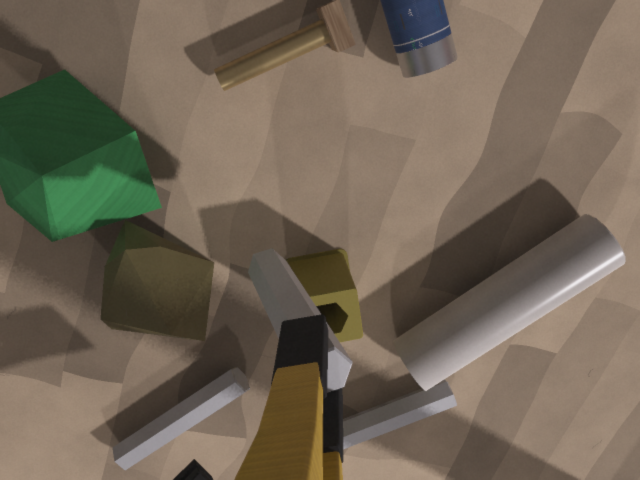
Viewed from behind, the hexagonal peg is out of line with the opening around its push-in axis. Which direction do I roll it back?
Clockwise

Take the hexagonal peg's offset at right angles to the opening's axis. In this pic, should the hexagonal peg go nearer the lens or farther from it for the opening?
Farther

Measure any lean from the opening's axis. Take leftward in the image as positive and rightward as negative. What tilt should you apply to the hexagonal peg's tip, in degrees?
-11°

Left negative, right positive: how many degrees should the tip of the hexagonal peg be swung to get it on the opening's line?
11°

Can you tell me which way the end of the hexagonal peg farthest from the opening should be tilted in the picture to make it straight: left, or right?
Left

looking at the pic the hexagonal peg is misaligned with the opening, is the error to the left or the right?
to the left

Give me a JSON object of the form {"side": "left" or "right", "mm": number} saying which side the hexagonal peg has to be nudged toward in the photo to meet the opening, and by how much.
{"side": "right", "mm": 24.8}

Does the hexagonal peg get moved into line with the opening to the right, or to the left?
right
